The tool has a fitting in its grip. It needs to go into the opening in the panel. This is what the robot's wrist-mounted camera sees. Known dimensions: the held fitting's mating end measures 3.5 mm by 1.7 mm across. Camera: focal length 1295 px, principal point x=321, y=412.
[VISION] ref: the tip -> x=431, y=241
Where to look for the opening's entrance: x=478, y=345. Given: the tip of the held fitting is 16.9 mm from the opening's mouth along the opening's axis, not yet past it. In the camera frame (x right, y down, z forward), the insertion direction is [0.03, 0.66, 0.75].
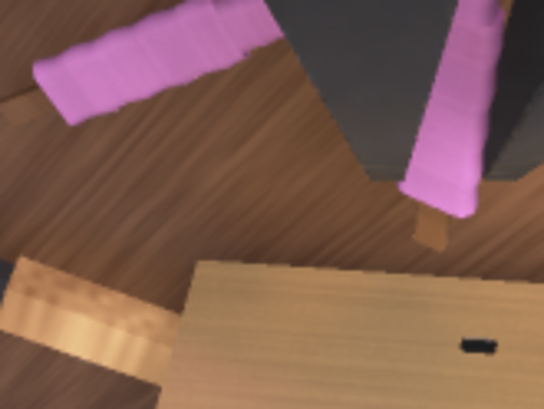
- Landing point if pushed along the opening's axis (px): x=425, y=347

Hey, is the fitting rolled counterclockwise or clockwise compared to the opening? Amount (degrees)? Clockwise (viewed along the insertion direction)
Unclear from this view: probably between 32.0° clockwise and 4.0° counterclockwise. I'd look again from closer, or from another side.
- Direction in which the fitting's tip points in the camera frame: [-0.01, 0.55, 0.83]

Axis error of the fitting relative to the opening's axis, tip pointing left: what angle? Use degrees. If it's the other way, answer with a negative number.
3.2

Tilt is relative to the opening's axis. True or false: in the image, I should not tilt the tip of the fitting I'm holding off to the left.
True

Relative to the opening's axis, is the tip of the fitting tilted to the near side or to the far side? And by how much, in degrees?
Far side, 7.1°

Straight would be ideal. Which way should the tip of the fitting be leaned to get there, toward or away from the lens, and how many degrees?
Toward the lens, 7.1°

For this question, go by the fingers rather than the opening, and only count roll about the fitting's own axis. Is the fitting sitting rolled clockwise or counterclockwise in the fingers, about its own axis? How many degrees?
Can't tell exactly from this view: probably between 46.0° clockwise and 9.0° clockwise. I'd look again from closer, or from another side.

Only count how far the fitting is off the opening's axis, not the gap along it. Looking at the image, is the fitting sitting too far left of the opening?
Yes

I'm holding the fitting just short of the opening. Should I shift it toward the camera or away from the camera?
I should shift it away from the camera.

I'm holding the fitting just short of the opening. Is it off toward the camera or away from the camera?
It's off toward the camera.
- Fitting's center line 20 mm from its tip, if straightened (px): x=438, y=88
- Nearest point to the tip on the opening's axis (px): x=488, y=239
